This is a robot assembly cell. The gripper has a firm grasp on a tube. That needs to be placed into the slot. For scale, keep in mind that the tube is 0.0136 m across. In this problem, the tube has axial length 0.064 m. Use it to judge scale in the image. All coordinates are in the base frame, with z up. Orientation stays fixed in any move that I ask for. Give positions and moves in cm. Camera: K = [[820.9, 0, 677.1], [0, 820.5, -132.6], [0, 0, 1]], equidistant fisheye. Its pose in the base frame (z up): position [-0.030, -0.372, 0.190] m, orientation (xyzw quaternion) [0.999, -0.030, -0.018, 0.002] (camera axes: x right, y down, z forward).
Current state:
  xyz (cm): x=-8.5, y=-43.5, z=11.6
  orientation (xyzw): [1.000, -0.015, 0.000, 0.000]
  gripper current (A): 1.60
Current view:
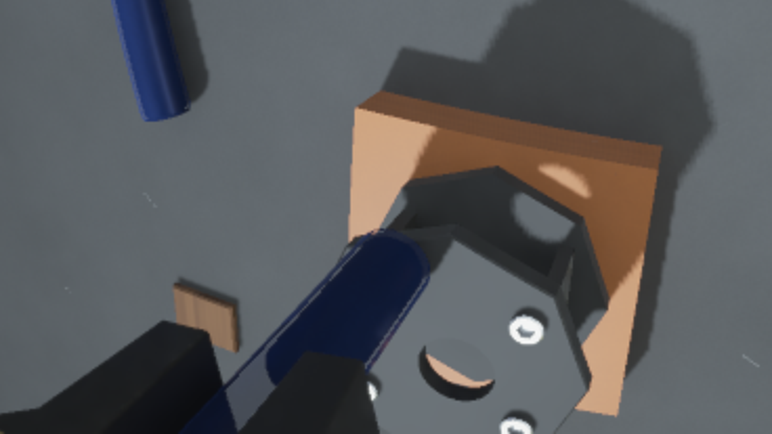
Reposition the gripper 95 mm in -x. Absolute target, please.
x=-18.0, y=-43.5, z=11.6
